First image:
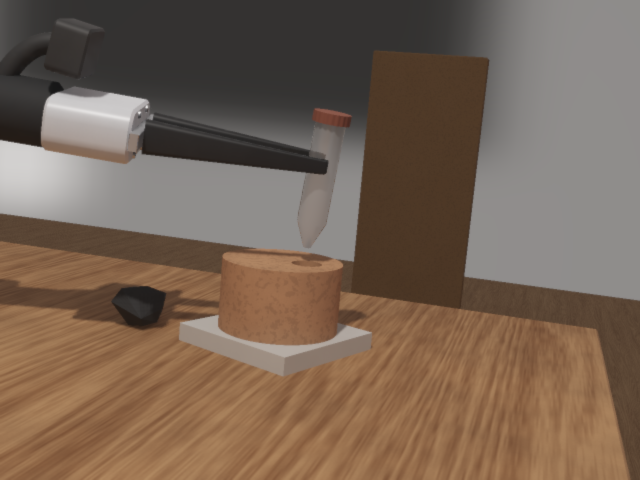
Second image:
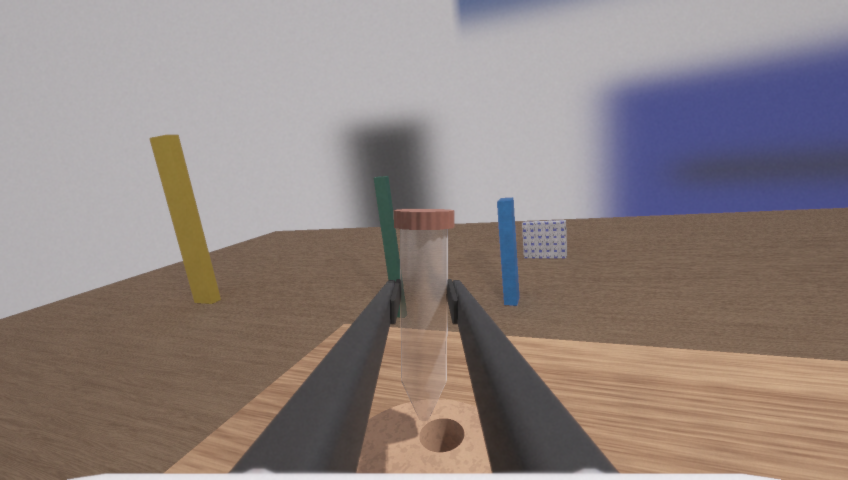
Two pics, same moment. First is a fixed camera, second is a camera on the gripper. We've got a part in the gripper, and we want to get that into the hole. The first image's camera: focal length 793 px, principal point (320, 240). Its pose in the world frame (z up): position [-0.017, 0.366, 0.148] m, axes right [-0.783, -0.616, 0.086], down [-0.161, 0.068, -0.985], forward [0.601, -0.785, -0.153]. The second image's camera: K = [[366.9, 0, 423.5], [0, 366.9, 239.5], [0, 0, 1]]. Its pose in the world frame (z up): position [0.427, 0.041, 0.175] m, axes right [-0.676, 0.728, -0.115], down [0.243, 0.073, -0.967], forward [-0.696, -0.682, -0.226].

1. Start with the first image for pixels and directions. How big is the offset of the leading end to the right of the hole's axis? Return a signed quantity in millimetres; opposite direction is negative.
-1.1
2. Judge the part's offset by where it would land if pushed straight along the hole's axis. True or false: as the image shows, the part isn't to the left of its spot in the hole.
False
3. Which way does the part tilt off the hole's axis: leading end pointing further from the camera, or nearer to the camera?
further
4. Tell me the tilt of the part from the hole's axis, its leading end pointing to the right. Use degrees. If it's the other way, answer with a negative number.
-6
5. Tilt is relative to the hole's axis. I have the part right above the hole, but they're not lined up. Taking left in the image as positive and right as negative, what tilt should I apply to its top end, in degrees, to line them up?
6°
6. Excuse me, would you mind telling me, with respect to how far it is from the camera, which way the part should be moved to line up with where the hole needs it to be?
Nearer the camera
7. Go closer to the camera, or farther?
Closer.
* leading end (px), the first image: (306, 247)
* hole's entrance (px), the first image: (306, 263)
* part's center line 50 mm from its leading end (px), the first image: (319, 178)
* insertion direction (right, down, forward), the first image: [-0.09, 0.98, 0.15]
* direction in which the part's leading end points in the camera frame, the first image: [-0.19, 0.95, 0.25]
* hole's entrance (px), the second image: (441, 434)
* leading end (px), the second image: (423, 417)
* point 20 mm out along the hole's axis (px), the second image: (437, 397)
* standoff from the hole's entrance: 10.6 mm
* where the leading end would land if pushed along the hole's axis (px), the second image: (426, 436)
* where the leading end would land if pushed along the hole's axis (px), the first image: (305, 261)
